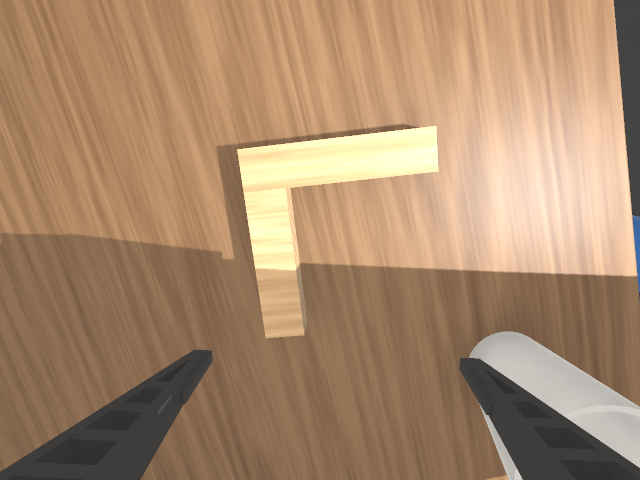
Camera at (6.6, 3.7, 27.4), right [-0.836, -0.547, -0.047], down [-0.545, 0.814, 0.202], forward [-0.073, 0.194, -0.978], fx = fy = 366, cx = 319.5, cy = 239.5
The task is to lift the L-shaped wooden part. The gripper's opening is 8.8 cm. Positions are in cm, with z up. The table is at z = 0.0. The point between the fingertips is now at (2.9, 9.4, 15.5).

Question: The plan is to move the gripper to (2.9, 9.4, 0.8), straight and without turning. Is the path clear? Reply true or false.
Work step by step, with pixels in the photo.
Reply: Path of the gripper's tip: (334, 359) to (335, 257)
Height above the table: 15.5 cm to 0.8 cm
After 13.1 cm, a finger hits the L-shaped wooden part at (271, 264).
Answer: false
